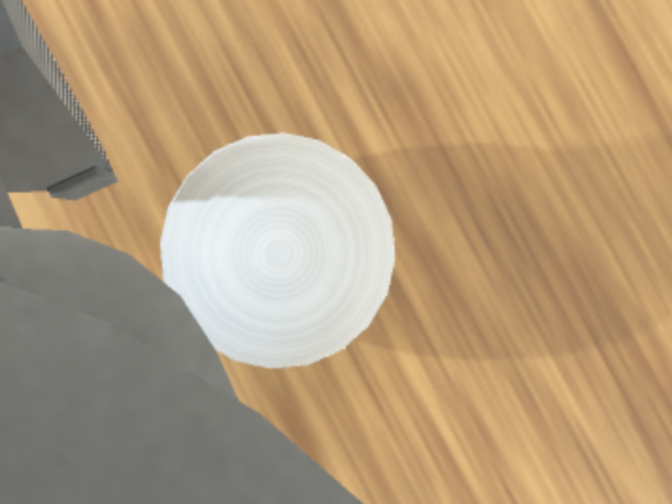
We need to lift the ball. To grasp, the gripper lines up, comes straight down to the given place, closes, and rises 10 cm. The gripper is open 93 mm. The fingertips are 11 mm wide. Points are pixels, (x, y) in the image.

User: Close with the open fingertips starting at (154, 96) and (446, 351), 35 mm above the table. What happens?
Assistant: It's held firmly, and lifts cleanly.
